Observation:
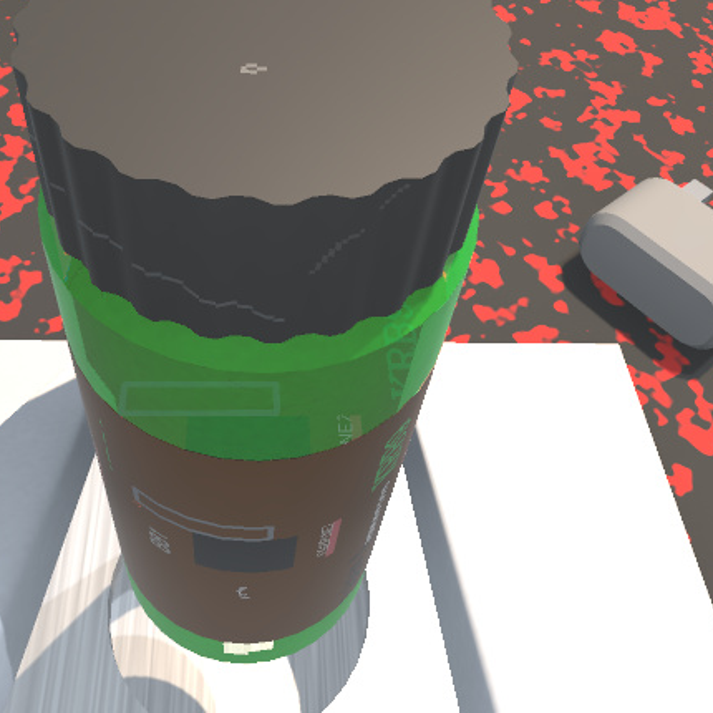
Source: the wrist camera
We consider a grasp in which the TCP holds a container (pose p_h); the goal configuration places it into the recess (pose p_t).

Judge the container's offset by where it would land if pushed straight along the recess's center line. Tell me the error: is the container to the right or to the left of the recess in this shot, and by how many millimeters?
To the right, 0.7 millimeters
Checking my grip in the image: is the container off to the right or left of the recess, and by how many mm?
Right, 0.7 mm
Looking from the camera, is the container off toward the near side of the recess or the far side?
Far side
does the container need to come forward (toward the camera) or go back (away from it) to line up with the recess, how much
forward, 0.7 mm
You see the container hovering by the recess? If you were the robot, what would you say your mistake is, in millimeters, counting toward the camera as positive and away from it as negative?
-0.7 mm
